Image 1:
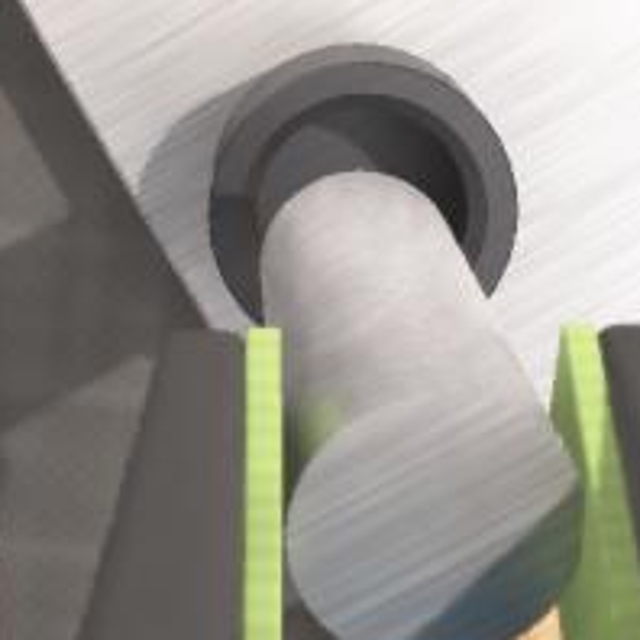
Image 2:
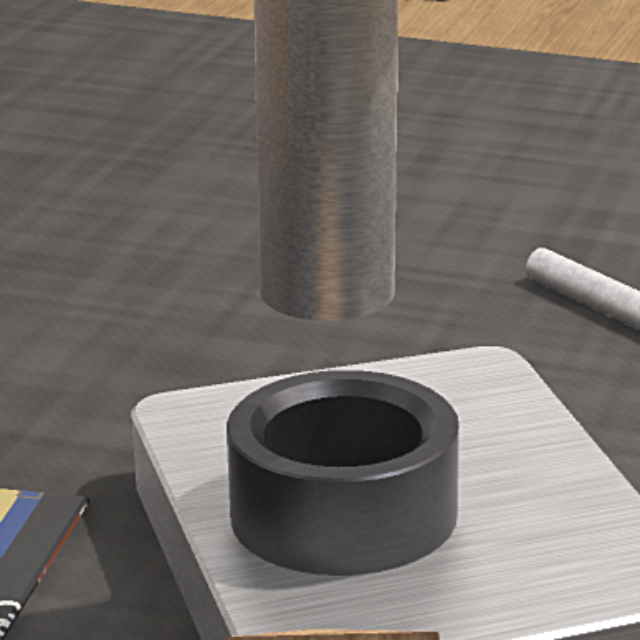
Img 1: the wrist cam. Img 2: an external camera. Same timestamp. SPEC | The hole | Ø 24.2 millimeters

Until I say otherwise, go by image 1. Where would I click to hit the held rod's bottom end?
(357, 266)
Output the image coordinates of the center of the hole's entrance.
(364, 216)
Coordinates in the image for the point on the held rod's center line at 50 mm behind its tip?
(410, 442)
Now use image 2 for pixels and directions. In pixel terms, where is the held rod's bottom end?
(327, 291)
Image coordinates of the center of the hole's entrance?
(343, 421)
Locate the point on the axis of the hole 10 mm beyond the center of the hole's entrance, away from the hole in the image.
(342, 363)
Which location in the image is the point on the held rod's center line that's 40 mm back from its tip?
(326, 31)
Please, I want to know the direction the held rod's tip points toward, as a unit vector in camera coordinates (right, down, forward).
[-0.06, 0.87, 0.48]
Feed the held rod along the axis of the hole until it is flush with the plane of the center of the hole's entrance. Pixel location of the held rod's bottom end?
(329, 420)
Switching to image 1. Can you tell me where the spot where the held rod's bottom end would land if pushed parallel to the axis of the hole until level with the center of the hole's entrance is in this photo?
(345, 218)
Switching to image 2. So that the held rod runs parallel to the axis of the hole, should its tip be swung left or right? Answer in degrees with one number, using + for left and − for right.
-1
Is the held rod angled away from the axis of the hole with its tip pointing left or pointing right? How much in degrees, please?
Left, 1°
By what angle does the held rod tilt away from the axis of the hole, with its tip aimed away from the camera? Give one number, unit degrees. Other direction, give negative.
1
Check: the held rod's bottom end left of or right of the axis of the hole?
Left
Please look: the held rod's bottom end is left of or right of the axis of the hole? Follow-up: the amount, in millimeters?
Left, 2.1 mm
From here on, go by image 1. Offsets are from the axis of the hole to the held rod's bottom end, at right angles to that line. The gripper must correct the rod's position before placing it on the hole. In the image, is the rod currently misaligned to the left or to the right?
To the left
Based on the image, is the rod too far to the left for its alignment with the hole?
Yes
